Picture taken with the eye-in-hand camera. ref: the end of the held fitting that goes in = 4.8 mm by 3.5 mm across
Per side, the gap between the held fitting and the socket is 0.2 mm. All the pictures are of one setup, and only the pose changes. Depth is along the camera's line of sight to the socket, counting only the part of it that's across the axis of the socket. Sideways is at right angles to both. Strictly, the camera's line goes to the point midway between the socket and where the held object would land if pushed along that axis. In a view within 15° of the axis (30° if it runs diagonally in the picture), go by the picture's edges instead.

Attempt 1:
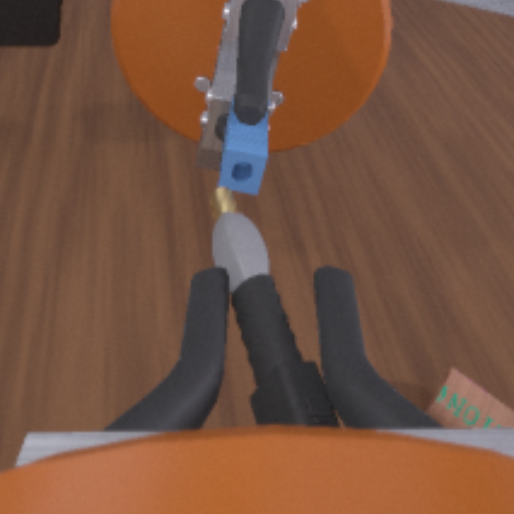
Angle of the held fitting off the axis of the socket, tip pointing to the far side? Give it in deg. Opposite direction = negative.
-9

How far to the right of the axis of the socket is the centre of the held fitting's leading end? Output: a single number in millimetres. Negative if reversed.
-3.8

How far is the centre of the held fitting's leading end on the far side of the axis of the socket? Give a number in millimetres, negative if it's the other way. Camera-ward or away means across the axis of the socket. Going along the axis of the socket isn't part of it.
-1.0

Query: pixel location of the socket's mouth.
[242, 172]

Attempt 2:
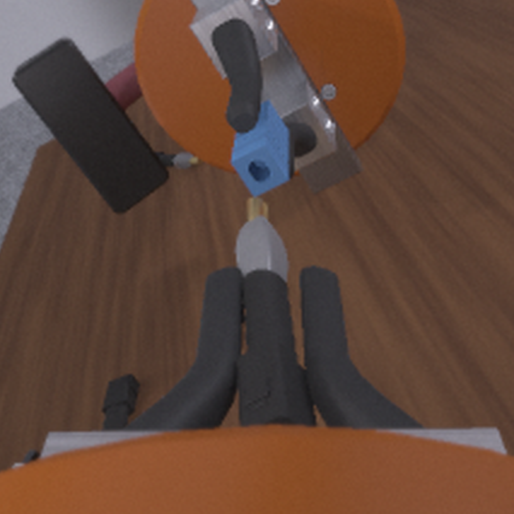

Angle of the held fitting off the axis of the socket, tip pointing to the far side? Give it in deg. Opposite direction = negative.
-5

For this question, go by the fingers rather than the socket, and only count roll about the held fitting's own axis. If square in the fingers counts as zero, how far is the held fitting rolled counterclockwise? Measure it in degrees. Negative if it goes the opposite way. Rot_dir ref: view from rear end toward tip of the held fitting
+31

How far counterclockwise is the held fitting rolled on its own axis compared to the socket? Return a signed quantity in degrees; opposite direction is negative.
+1

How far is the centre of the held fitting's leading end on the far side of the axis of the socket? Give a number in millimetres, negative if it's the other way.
+1.3

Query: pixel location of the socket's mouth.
[259, 171]

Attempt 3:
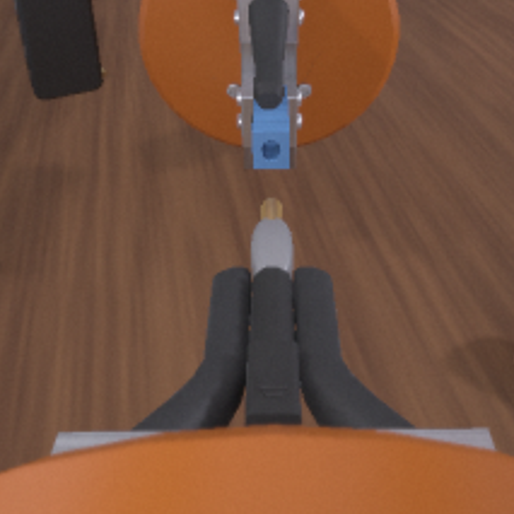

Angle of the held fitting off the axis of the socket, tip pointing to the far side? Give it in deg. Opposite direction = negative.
0

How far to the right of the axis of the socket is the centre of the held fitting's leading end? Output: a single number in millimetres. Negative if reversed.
0.0

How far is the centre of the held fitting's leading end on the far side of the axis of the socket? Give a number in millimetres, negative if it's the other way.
0.0

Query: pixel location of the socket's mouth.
[271, 150]

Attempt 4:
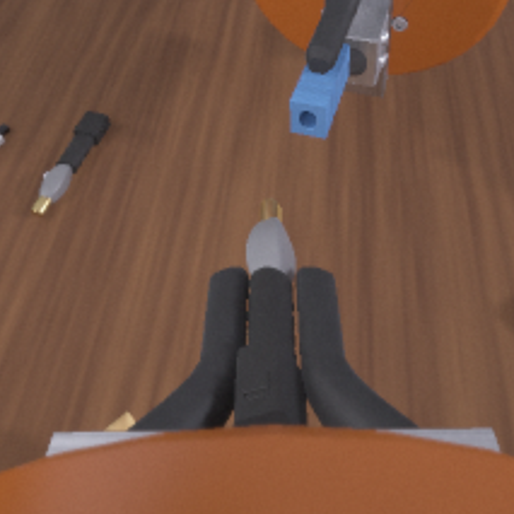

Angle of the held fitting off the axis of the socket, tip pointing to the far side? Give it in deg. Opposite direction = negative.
+20

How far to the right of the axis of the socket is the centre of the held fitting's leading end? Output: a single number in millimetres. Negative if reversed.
-0.4

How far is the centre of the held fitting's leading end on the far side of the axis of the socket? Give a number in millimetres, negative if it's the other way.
-1.1

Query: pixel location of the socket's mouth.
[308, 120]

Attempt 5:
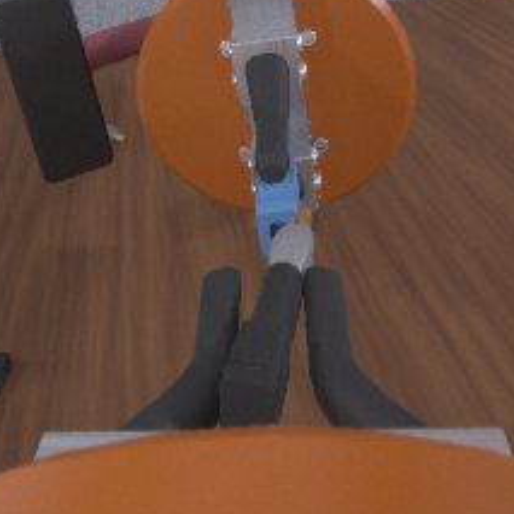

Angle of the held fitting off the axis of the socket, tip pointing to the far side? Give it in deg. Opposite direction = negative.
+4

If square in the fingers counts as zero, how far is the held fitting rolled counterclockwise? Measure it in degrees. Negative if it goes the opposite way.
0

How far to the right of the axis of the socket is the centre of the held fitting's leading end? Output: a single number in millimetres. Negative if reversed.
+4.6

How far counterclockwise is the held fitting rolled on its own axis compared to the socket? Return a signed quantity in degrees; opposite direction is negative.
-8

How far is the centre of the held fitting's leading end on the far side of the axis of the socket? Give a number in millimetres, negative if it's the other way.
-4.1

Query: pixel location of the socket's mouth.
[279, 232]

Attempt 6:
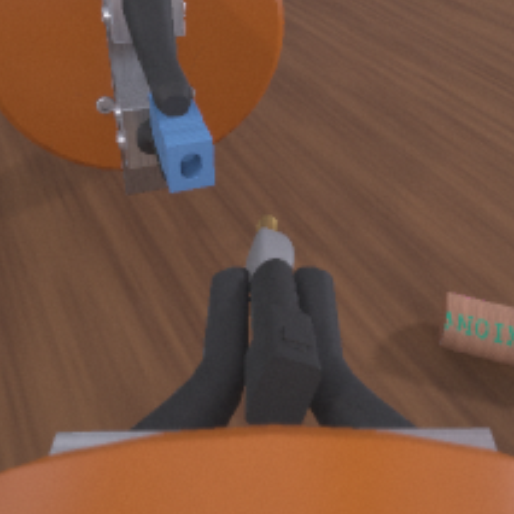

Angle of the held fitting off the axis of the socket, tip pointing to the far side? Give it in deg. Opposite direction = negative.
+17

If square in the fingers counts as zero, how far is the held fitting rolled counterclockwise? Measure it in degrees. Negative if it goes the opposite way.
-21

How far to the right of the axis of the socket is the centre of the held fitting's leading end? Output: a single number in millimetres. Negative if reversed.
+7.9

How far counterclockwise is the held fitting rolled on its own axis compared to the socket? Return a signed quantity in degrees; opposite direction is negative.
-23

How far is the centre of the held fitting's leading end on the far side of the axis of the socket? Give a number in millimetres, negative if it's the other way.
+19.0

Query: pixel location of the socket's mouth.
[191, 166]

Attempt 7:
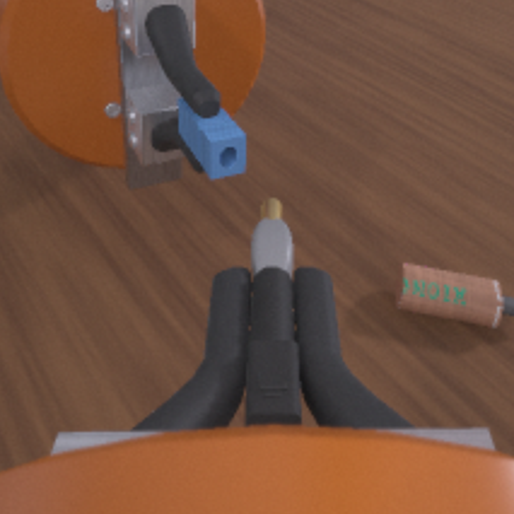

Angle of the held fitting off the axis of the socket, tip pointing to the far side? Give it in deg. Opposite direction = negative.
+13

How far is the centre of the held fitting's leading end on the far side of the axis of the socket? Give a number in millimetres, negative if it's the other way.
-1.0

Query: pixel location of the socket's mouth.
[228, 157]

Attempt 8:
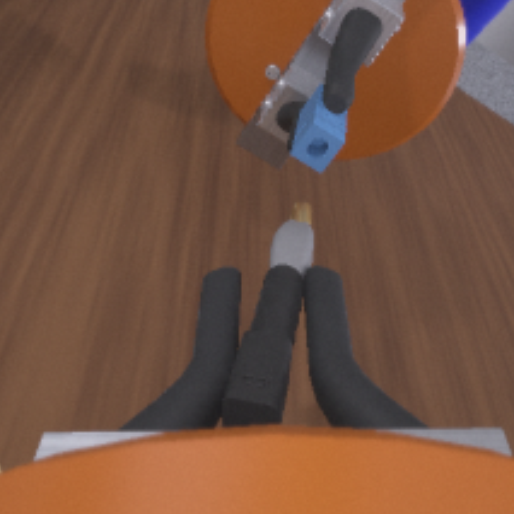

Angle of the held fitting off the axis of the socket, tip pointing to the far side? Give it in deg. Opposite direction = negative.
-1

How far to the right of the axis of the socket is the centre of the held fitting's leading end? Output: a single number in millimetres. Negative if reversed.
-1.0

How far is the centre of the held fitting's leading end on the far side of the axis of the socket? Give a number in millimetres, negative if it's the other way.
+2.3

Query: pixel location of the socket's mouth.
[317, 148]
